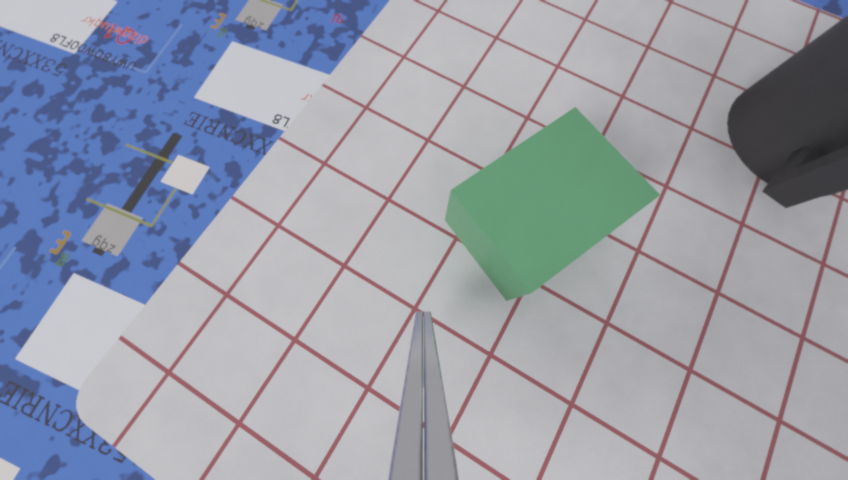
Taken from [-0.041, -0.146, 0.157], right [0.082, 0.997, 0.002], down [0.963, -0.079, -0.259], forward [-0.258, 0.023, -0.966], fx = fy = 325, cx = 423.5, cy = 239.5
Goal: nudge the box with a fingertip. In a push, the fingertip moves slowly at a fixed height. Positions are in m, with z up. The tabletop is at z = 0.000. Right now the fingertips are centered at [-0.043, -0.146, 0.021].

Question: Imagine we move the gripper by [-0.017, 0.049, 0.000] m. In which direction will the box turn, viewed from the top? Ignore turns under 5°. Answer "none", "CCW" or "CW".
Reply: CCW

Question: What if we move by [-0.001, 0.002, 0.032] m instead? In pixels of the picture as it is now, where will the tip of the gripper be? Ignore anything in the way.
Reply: [430, 316]
